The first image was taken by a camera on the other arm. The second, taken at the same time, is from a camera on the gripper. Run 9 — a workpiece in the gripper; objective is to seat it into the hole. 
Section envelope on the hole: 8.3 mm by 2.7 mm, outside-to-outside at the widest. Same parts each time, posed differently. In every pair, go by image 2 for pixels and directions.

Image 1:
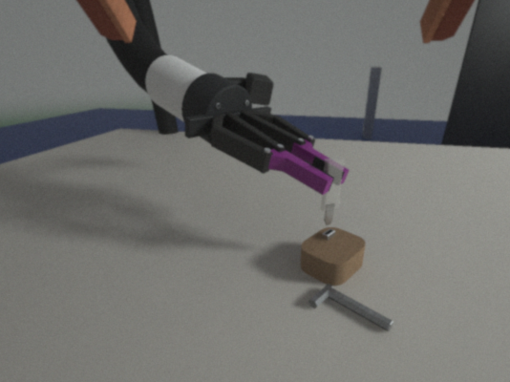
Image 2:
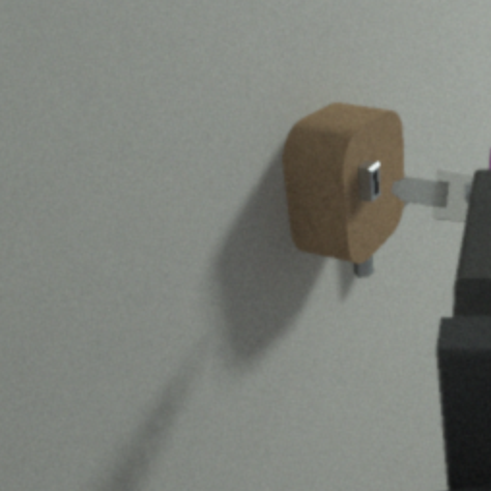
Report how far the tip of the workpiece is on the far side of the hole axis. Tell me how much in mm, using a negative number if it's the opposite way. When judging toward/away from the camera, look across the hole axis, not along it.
-1.2
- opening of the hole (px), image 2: [376, 182]
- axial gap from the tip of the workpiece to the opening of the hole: 6.4 mm

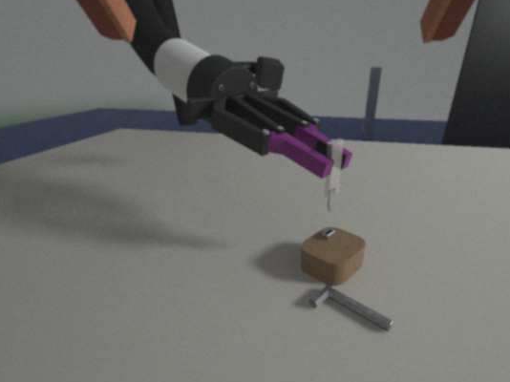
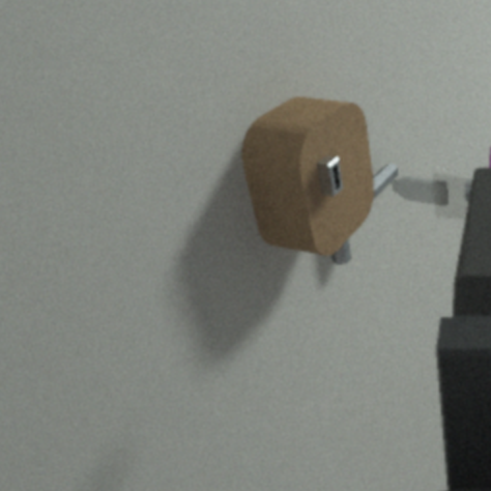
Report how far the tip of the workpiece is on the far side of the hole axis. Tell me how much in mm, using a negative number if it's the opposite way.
0.0
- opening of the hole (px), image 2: [336, 177]
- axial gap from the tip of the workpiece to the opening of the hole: 19.8 mm

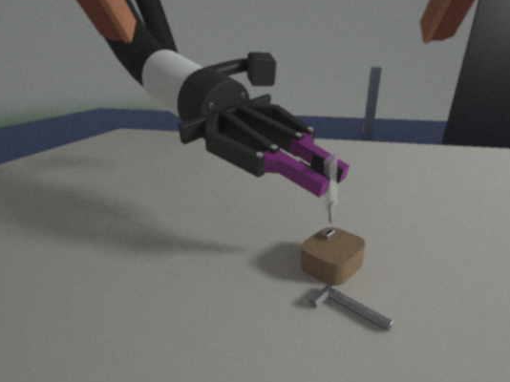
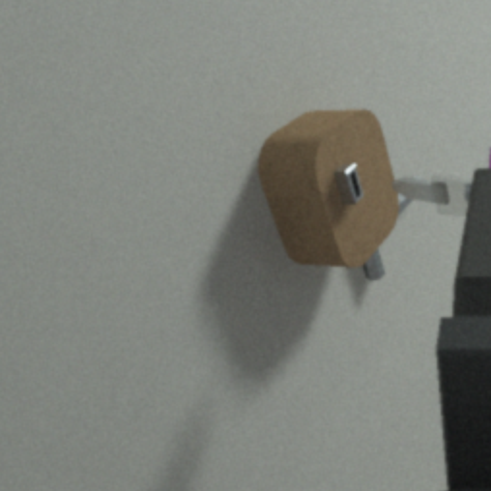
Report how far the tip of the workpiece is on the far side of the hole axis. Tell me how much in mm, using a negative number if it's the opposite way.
3.5
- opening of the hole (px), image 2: [355, 184]
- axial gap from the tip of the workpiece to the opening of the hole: 11.1 mm
